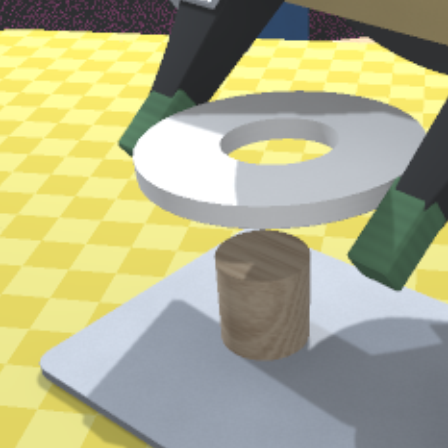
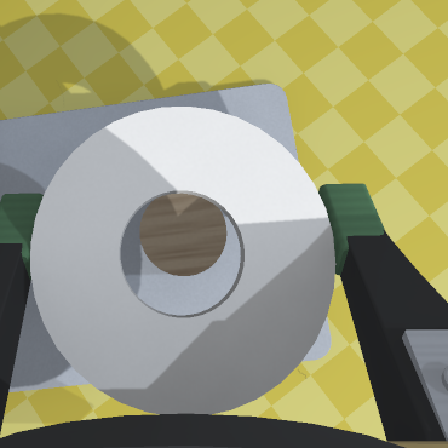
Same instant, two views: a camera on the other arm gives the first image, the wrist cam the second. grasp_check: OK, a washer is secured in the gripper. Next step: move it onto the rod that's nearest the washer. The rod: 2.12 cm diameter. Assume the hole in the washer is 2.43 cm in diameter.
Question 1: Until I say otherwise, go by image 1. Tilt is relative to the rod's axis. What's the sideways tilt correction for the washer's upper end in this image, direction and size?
Right, 2°

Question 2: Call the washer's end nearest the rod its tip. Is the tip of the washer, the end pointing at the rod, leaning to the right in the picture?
Yes

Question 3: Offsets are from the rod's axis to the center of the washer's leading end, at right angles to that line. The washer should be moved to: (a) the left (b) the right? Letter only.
a

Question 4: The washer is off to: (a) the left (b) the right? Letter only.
b

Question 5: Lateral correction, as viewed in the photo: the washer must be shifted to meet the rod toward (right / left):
Left

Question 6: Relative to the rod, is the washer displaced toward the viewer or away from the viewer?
Away from the viewer

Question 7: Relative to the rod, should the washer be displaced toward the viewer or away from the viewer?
Toward the viewer

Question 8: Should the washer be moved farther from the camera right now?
No

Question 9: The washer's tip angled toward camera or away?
toward

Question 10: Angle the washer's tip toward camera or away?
away
